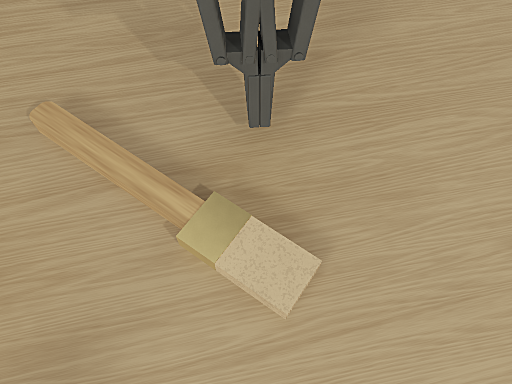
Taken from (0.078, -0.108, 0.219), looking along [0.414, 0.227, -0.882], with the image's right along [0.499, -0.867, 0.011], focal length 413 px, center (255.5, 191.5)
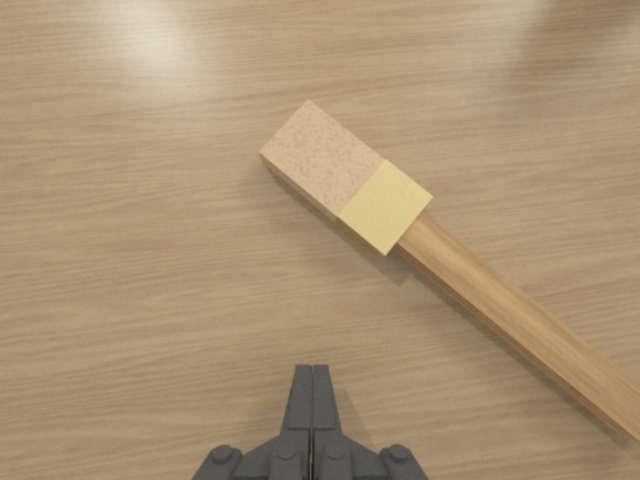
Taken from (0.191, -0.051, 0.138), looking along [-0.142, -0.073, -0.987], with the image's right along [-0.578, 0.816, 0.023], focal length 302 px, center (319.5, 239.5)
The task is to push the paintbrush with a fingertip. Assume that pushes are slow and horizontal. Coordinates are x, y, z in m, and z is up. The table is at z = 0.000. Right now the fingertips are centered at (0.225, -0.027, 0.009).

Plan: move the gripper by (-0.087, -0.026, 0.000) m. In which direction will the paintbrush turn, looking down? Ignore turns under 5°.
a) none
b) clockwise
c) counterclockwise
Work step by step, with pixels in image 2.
The push goes from (311, 393) to (377, 187).
In image 2, it goes mostly up.
The center of mass is at (429, 248).
The push's line passes left of the center of mass.
Pushing up, left of the center of mass, turns it clockwise.
Answer: b

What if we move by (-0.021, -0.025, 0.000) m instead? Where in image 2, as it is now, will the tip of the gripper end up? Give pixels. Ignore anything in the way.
(290, 312)

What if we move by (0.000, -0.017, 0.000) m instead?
(276, 366)
